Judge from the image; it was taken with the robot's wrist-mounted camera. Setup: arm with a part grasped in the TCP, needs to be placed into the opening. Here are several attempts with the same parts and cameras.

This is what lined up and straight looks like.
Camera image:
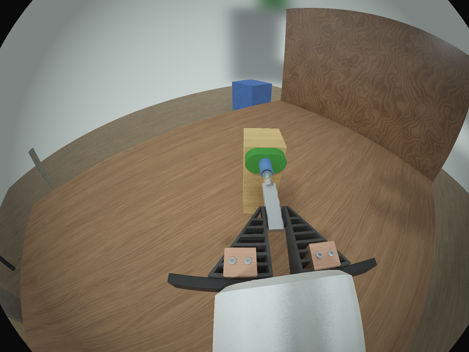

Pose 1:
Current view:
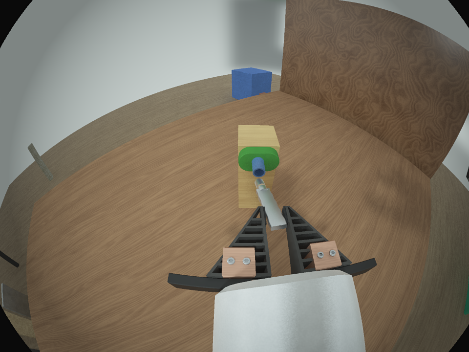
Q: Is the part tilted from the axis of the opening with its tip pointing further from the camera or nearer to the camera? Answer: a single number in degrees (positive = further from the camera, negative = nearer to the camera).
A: 15

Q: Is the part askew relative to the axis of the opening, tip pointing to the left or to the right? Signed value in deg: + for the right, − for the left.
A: -10

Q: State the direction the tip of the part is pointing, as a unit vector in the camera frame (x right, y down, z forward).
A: [-0.14, -0.48, 0.86]

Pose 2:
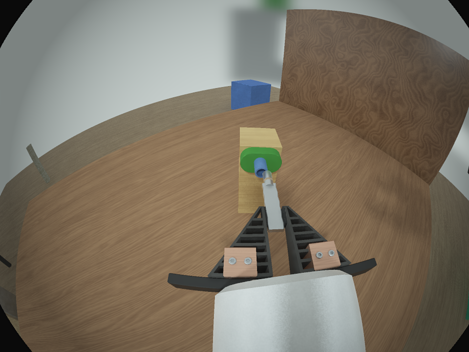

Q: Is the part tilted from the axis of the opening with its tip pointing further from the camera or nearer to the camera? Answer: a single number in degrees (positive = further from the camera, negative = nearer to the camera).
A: 0

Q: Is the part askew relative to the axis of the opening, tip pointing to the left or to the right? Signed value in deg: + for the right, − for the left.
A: 0

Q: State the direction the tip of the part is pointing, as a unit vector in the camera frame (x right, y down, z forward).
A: [0.00, -0.66, 0.75]

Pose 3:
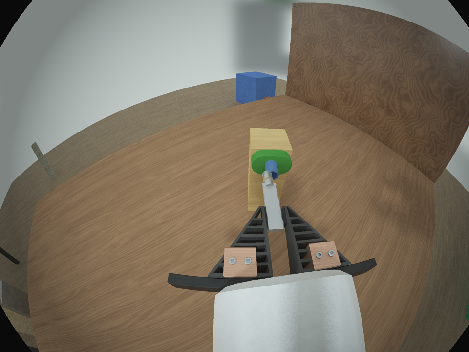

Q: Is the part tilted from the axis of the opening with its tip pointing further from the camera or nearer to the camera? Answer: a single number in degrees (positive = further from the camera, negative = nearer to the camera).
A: 3

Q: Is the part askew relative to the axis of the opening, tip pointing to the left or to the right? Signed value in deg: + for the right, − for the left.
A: -2

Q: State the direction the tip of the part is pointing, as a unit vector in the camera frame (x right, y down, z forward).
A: [0.00, -0.66, 0.75]
